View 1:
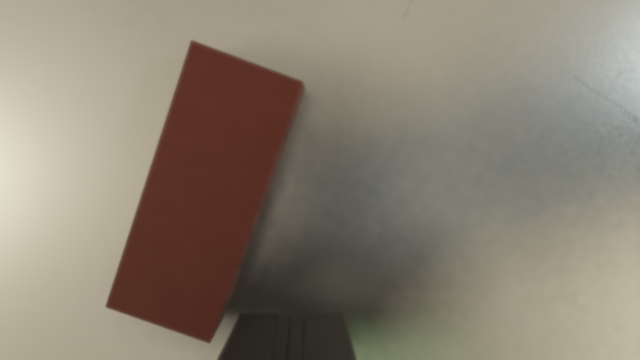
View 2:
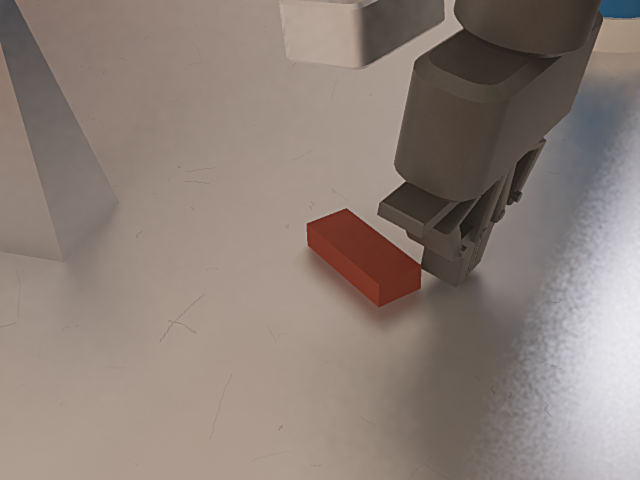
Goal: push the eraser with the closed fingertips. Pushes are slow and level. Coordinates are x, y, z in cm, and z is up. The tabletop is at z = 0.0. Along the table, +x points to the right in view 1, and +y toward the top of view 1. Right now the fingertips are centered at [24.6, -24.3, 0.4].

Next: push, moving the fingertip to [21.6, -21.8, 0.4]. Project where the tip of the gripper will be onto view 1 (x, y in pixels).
[146, 230]

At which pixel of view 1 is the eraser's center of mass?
[209, 193]

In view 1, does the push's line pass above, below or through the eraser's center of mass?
Below it

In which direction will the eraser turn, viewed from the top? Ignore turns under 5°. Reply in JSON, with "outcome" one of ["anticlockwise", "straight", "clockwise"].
{"outcome": "clockwise"}
